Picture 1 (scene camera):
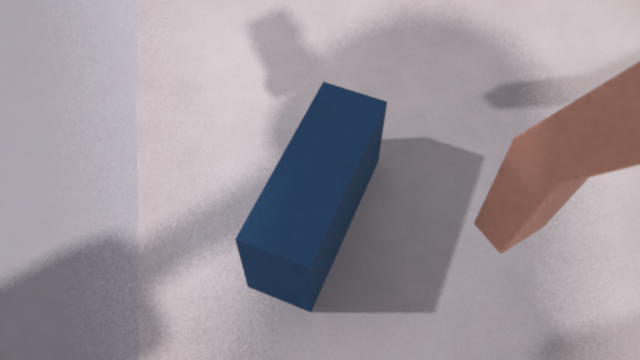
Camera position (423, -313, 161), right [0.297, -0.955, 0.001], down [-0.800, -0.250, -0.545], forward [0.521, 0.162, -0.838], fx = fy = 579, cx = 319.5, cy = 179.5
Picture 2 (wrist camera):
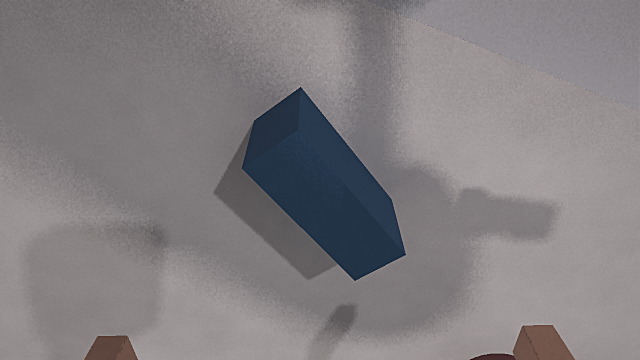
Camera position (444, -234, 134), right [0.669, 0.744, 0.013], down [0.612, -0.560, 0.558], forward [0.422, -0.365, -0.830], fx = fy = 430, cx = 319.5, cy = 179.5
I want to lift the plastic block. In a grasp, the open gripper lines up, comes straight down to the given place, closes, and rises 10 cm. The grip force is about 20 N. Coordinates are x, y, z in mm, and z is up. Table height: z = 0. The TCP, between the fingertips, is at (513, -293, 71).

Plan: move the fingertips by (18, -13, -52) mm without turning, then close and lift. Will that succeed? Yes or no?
No

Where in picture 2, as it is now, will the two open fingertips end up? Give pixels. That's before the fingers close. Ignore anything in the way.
(203, 262) and (453, 255)

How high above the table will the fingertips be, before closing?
19 mm

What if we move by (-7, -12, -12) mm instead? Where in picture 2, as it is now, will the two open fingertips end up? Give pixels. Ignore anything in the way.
(102, 314) and (446, 306)

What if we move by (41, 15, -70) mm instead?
(301, 226) and (530, 220)
